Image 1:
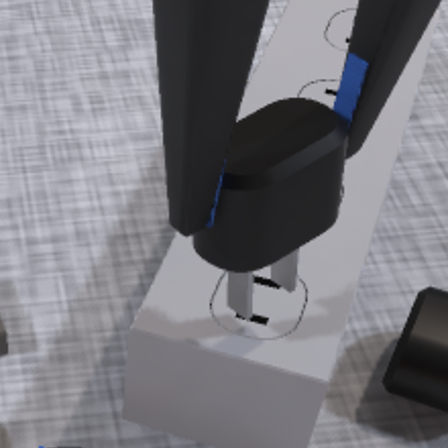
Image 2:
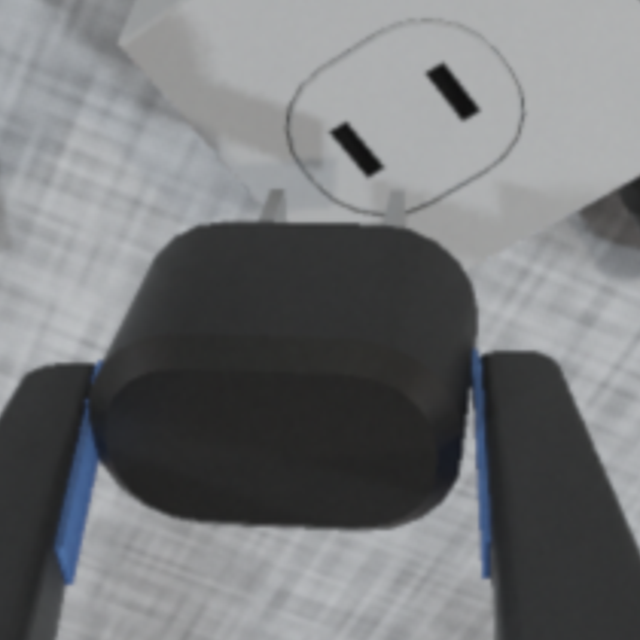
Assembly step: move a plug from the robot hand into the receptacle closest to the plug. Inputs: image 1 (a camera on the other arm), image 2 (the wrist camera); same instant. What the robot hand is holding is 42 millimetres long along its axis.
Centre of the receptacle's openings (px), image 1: (259, 299)
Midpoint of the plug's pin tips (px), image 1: (261, 299)
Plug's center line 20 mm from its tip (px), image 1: (264, 227)
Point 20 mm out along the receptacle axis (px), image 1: (273, 233)
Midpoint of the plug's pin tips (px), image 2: (339, 214)
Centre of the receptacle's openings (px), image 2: (404, 121)
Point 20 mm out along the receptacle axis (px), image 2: (399, 222)
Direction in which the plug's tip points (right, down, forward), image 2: [0.09, -0.52, 0.85]
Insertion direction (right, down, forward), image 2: [0.01, -0.60, 0.80]
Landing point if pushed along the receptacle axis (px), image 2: (344, 170)
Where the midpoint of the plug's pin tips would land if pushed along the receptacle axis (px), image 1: (254, 327)

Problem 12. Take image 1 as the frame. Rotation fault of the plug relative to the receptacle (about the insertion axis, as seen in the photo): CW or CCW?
CW

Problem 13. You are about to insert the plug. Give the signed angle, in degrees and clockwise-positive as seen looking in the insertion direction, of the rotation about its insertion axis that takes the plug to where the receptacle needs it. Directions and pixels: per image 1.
-33°

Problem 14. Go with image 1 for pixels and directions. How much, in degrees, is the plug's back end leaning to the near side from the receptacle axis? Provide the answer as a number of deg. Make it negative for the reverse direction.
0

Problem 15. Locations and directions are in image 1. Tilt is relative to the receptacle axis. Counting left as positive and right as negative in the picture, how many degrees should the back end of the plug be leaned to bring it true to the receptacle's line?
-7°

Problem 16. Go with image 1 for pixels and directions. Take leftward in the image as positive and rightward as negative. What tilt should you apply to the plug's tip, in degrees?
7°

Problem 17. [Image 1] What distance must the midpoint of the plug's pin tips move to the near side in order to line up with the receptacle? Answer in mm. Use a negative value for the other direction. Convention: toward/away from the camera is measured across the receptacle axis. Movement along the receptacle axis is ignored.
-9.2

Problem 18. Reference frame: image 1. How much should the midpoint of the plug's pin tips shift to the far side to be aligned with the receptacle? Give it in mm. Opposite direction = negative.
9.2

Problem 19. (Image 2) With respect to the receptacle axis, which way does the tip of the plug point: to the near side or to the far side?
Far side
